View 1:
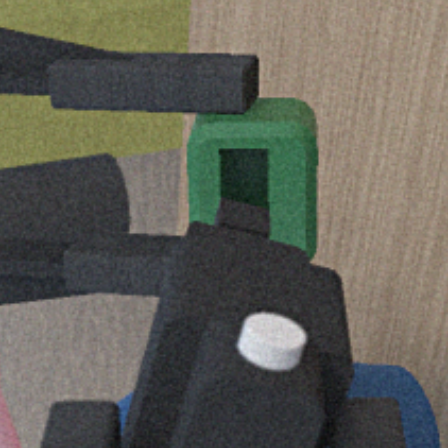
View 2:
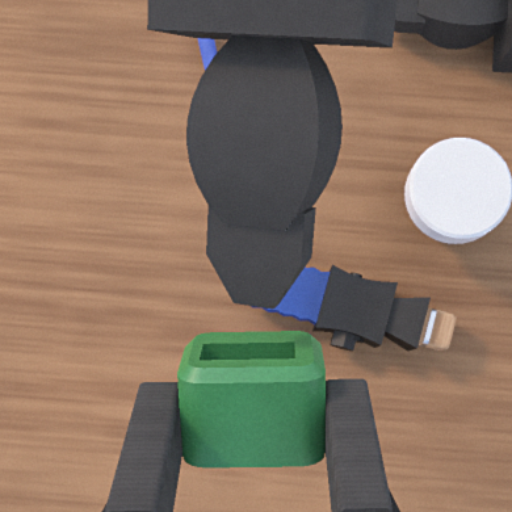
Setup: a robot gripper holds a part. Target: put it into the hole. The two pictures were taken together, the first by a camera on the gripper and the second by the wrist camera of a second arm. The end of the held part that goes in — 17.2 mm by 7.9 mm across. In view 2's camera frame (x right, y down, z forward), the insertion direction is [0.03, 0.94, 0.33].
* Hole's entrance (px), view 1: (244, 198)
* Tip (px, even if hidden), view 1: (232, 227)
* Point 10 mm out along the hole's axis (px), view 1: (242, 217)
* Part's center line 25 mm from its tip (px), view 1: (229, 299)
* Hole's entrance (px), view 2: (248, 350)
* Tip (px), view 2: (256, 303)
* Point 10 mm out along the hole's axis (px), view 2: (246, 300)
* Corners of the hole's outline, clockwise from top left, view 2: (203, 343), (294, 342), (295, 358), (199, 360)
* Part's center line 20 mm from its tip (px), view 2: (263, 192)
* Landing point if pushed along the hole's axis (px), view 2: (257, 354)
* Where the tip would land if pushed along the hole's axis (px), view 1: (234, 208)

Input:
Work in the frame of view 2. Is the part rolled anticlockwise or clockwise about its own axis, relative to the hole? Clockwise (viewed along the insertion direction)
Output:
Clockwise

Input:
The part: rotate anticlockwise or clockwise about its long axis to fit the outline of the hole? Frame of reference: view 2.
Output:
Anticlockwise

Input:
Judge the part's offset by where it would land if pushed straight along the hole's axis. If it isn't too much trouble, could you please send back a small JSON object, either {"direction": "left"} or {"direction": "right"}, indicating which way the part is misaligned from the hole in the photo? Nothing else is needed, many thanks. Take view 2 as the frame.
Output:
{"direction": "right"}

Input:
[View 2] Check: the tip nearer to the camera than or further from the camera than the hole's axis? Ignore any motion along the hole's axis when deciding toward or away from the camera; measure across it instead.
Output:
Nearer

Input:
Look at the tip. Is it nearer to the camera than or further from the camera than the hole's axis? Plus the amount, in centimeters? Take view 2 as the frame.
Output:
Nearer, 0.2 cm

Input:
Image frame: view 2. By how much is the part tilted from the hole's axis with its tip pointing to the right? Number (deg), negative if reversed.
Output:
-5

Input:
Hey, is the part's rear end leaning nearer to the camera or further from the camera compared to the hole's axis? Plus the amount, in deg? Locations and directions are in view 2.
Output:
Further, 2 degrees

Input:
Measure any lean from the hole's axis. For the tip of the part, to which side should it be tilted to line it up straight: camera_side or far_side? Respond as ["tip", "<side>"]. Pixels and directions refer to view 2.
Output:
["tip", "far_side"]
